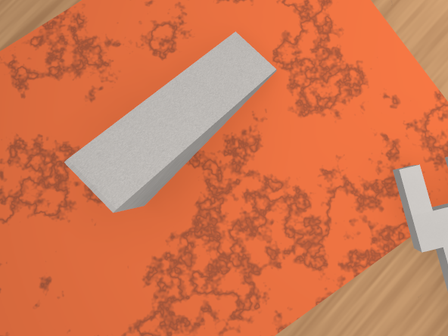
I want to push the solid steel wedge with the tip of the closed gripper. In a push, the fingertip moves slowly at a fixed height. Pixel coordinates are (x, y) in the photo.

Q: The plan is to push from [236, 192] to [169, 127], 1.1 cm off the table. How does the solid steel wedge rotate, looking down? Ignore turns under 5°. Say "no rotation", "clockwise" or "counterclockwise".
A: counterclockwise
